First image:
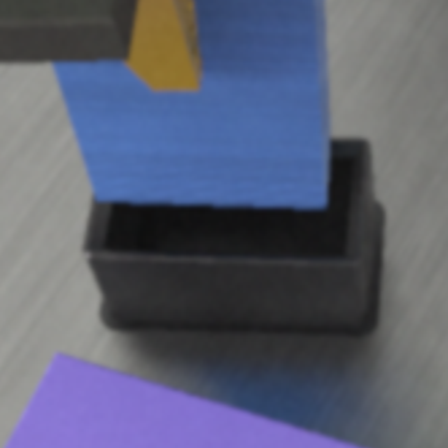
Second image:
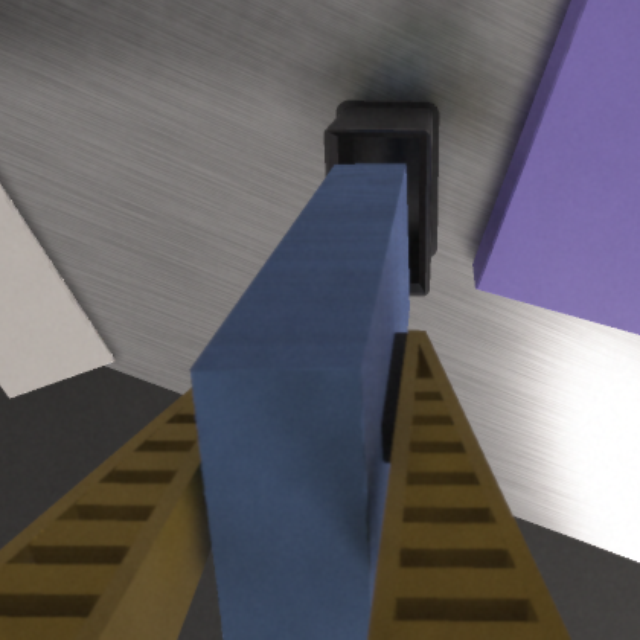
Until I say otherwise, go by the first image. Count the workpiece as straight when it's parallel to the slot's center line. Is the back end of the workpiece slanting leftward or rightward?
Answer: It slants rightward.
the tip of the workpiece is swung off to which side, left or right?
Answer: left
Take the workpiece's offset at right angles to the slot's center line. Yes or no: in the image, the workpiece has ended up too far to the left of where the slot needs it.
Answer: Yes
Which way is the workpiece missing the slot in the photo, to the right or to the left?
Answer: It's missing it to the left.
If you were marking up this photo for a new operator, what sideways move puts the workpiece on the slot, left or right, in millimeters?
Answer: Right, 1.1 mm
